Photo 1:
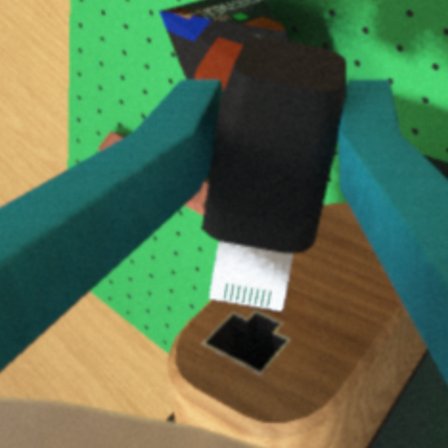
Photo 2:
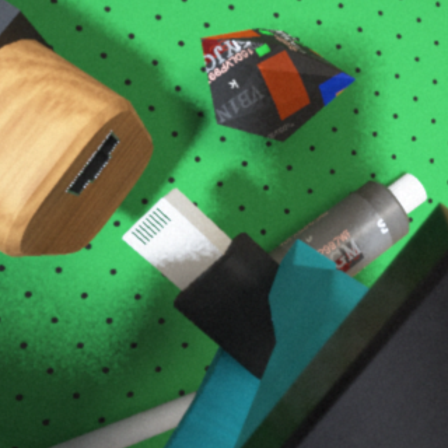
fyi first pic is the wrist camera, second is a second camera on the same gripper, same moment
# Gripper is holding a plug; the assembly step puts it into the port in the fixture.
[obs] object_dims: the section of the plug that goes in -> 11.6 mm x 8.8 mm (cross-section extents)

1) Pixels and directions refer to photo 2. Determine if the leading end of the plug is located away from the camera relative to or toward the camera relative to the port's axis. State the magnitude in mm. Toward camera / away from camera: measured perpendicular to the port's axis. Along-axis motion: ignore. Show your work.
Photo 2: tip at (149, 211), port at (94, 164)
Photo 1: tip at (249, 289), port at (246, 341)
Let g be the gap along the axis, d the offset away from photo 2's camera, and s the offset downward in photo 2
s ≈ 2.2 mm
In photo 2 it looks 12.1 mm out along the axis: 0.97 g + 0.25 d = 12.1
In photo 1 it looks 1.5 mm across the axis (right is positive): 0.71 d + 0.7 s = 1.5
Solving: g = 12.5 mm, d = -0.1 mm
Answer: 0.1 mm toward
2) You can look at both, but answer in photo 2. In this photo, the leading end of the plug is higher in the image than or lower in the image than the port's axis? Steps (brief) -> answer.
Tip at (149, 211), port at (94, 164)
Gap along the axis ≈ 12.6 mm
Pushed straight in, it lands at (87, 174)
Its miss has a component of 12.1 px down in the image
Scale that way ≈ 5.58 px/mm
Offset = 12.1 / 5.58 = 2.2 mm
Answer: lower
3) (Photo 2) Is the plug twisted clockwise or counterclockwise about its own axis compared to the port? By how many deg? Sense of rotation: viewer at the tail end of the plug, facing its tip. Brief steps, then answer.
Across its tip, its midline runs from (129, 230) to (169, 192)
Matched to the port, that would run from (125, 234) to (172, 190)
So it's rolled about 28° counterclockwise
Answer: 28° counterclockwise
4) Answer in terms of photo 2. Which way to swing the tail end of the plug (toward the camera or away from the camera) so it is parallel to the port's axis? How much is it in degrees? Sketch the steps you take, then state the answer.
If it were straight, the plug would be seen about 82° from end-on
It's seen about 88° from end-on
Its tail end leans 88 - 82 = 6° away from the camera, so its tip points toward the camera
Answer: 6° toward
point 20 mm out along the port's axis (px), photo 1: (236, 249)
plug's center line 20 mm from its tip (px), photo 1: (268, 192)
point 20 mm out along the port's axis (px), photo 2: (190, 223)
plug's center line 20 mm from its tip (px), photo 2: (227, 283)
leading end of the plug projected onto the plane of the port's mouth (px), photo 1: (255, 346)
